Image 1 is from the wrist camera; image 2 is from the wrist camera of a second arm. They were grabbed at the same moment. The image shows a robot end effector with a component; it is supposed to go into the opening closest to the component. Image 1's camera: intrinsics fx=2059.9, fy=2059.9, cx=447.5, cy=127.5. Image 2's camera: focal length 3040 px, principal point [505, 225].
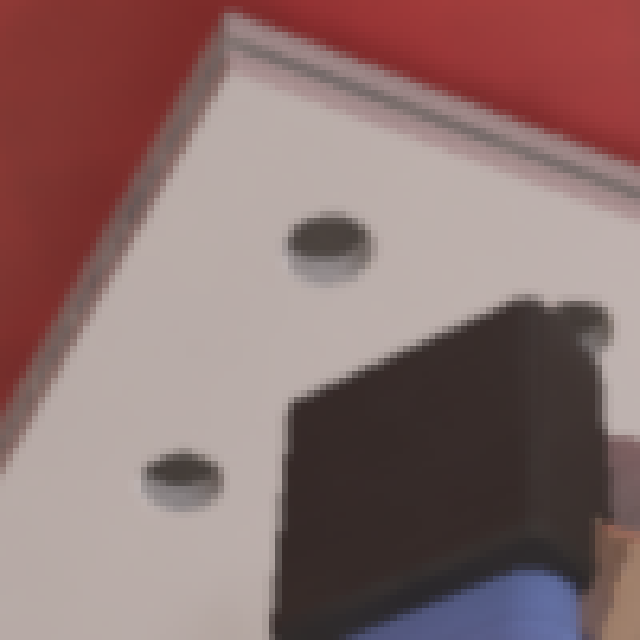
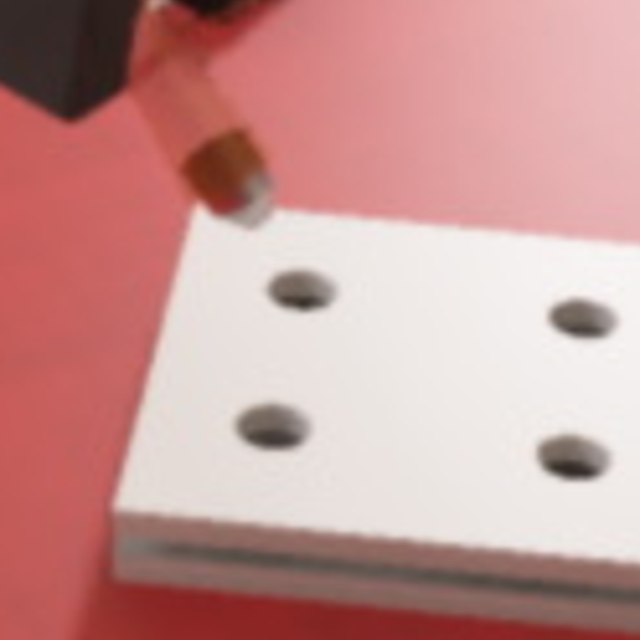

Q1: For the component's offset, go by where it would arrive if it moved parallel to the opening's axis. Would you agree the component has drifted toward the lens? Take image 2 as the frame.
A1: No
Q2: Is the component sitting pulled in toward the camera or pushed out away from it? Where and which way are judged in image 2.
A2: Pushed out away from the camera, 2.2 mm.
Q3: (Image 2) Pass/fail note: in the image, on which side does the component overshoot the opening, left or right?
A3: Left
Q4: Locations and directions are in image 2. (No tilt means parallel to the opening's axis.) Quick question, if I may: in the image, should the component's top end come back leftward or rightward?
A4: It should come back 33° rightward.
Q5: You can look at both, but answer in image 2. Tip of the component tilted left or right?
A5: Right
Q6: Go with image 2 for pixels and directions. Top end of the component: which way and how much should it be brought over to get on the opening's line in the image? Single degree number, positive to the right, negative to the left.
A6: 33°
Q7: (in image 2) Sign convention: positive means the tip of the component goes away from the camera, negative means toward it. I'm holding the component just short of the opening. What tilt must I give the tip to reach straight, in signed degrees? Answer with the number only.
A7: 9
